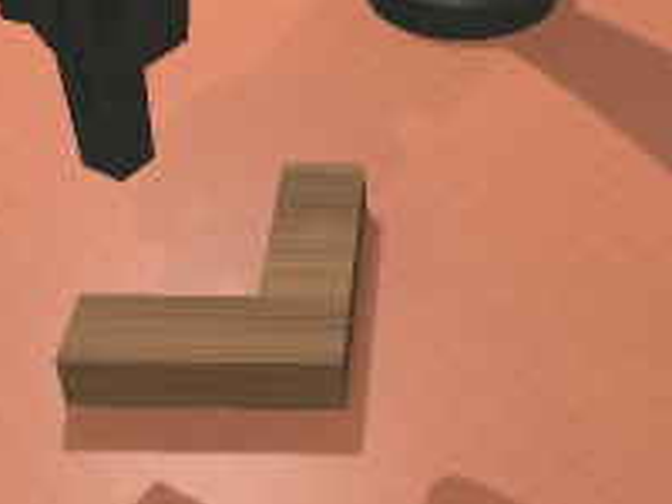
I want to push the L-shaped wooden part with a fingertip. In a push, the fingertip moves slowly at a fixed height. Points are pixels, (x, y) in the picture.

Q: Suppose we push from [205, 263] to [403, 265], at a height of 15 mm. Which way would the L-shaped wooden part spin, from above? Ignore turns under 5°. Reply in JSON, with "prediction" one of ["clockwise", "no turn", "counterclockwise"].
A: {"prediction": "clockwise"}
